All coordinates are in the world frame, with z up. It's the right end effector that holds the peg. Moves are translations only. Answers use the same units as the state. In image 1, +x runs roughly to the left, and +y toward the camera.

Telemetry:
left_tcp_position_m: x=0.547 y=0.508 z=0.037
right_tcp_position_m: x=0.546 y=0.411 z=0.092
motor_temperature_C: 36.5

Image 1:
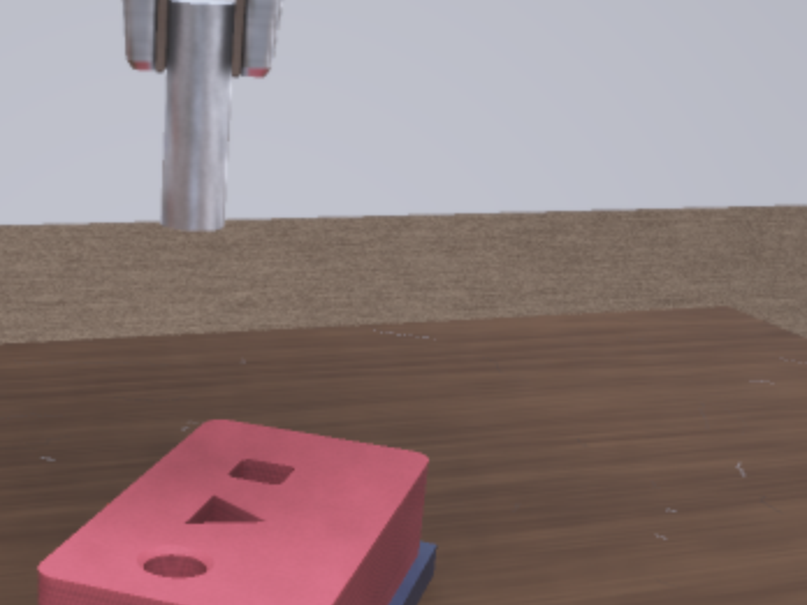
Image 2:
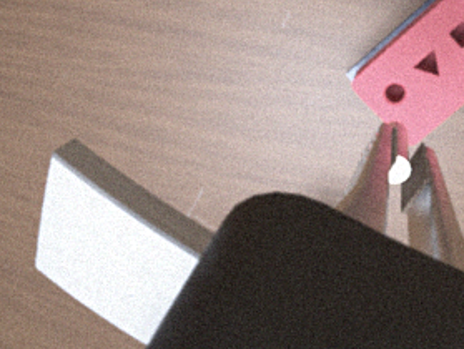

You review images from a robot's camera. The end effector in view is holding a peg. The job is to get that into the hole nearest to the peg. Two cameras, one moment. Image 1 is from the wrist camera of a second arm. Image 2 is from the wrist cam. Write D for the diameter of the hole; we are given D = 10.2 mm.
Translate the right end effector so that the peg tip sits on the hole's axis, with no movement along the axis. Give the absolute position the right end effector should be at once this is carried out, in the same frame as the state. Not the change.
x=0.546 y=0.412 z=0.092
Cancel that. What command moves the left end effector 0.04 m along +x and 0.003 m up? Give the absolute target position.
x=0.587 y=0.508 z=0.040
